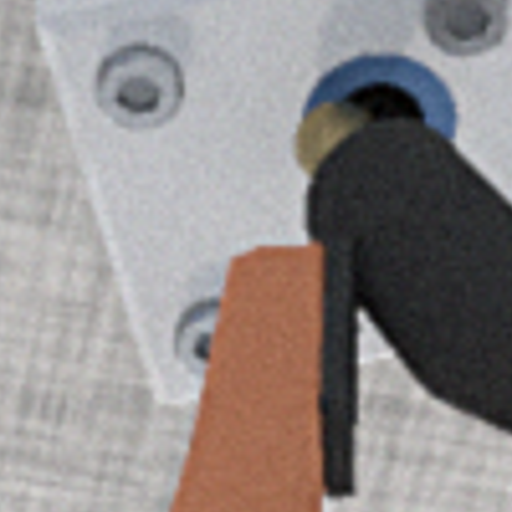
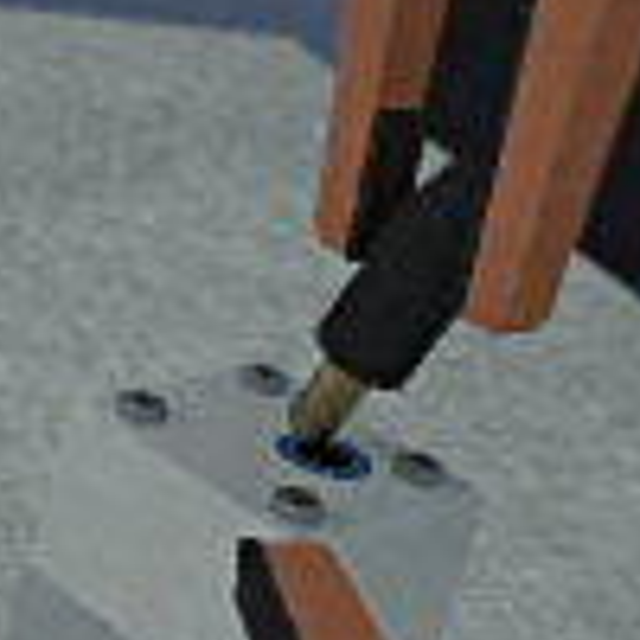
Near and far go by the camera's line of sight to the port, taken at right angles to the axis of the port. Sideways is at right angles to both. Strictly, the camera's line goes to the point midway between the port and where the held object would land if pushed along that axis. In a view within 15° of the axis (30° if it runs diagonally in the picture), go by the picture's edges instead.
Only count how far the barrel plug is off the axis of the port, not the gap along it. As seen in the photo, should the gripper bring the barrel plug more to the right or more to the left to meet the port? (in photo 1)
It should bring it more to the right.

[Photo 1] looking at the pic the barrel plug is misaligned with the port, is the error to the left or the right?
to the left

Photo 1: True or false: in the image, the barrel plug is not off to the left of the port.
False

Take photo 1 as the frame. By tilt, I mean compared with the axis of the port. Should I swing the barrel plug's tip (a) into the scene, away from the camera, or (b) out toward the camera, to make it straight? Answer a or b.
b

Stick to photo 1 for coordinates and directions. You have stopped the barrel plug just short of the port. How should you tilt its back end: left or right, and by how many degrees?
Left, 16.8°
